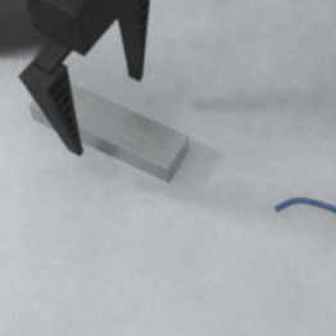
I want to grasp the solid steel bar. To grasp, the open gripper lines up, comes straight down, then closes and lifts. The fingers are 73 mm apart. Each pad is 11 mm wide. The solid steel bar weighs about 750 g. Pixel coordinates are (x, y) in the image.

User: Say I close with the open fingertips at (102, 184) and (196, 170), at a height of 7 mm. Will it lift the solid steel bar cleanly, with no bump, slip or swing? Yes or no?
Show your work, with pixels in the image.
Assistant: Way in: clear.
The fingers overlap it by 16 mm from their tips.
They meet a corner or a slope.
That's too steep for friction to hold.
Answer: No
